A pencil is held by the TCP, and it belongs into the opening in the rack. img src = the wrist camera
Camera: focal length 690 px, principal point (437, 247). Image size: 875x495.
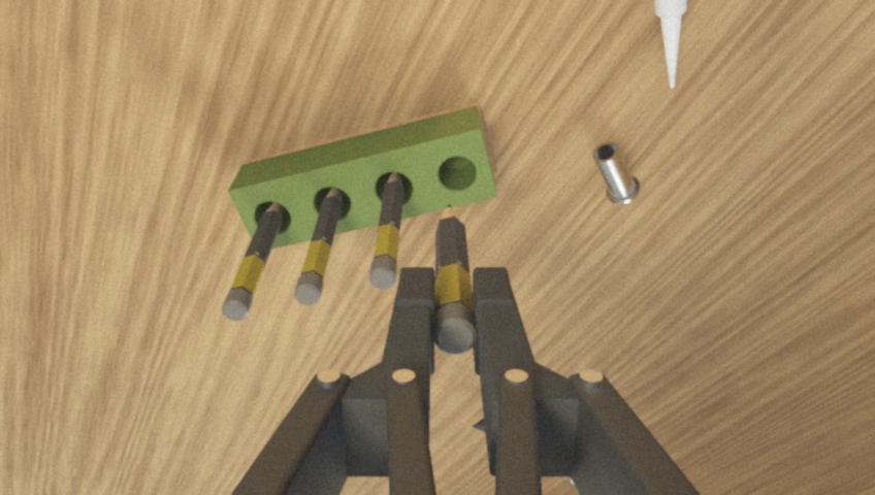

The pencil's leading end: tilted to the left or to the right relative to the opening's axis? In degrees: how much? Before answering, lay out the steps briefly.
Leading end at (449, 205)
50 mm back along its center line: (451, 258)
If it were straight, that would be at (450, 282)
The difference has a component of 2.1 px to the right
At about 3.11 px/mm, that's 2.1 / 3.11 = 0.7 mm
Its back end leans asin(0.7 / 50) = 1° that way, so its leading end points to the left
So: 1° left
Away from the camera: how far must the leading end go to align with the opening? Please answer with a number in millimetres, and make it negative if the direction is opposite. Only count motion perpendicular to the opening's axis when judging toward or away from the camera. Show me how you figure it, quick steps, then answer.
Leading end at (449, 205), opening at (457, 174)
Gap along the axis ≈ 66.2 mm
Pushed straight in, it lands at (448, 134)
Its miss has a component of 39.6 px nearer to the camera
Scale that way ≈ 1.92 px/mm
Offset = 39.6 / 1.92 = 20.6 mm
So: 20.6
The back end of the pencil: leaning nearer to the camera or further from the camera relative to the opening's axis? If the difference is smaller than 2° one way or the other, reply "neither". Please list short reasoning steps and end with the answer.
Leading end at (449, 205)
50 mm back along its center line: (451, 258)
If it were straight, that would be at (450, 282)
The difference has a component of 22.2 px nearer to the camera
At about 2.54 px/mm, that's 22.2 / 2.54 = 8.7 mm
Its back end leans asin(8.7 / 50) = 10° that way, so its leading end points further from the camera
So: Nearer
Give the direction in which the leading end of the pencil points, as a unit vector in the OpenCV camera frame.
[0.00, -0.39, 0.92]
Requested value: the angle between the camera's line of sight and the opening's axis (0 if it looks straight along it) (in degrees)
27
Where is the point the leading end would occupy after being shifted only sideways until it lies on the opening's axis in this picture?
(459, 250)
